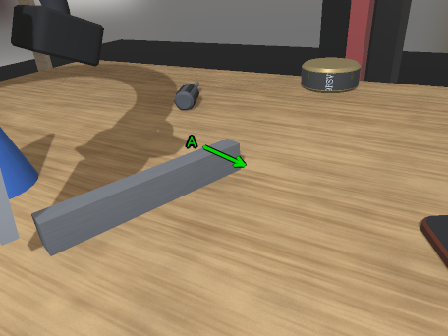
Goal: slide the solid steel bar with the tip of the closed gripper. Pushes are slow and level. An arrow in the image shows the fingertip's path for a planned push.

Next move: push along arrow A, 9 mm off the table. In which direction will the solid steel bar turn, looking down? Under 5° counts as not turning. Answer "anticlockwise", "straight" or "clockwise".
clockwise
